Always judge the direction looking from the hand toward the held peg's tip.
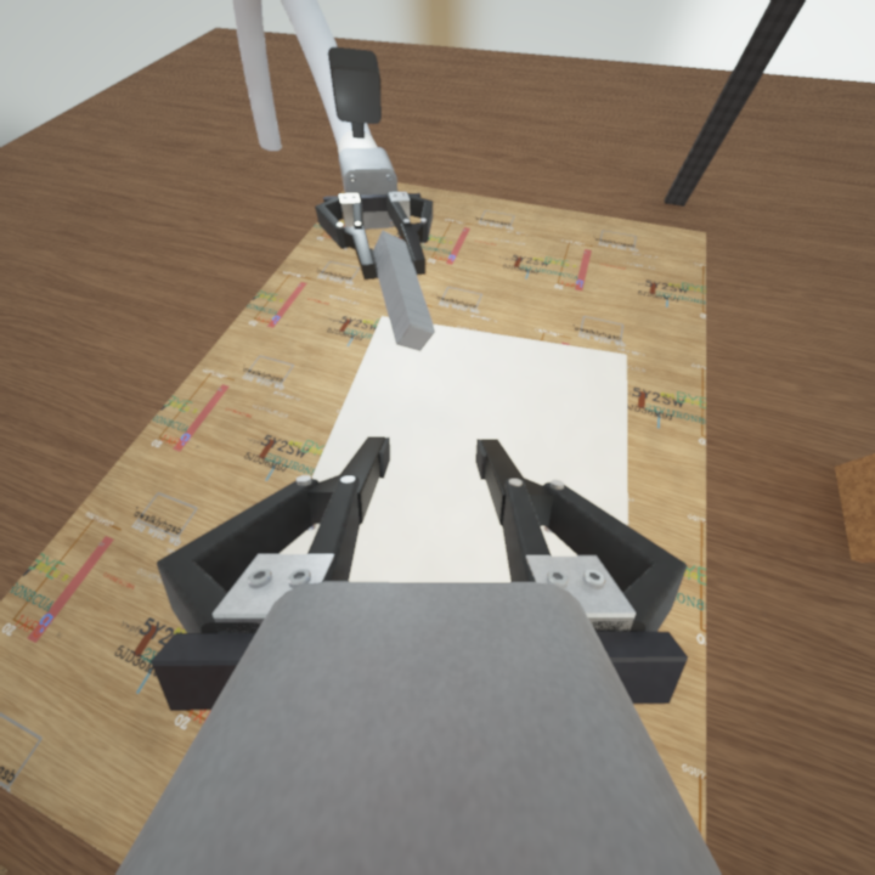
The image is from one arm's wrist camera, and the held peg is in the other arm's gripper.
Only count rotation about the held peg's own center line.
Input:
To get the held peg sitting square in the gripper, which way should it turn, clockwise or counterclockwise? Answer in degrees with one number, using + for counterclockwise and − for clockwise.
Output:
-31
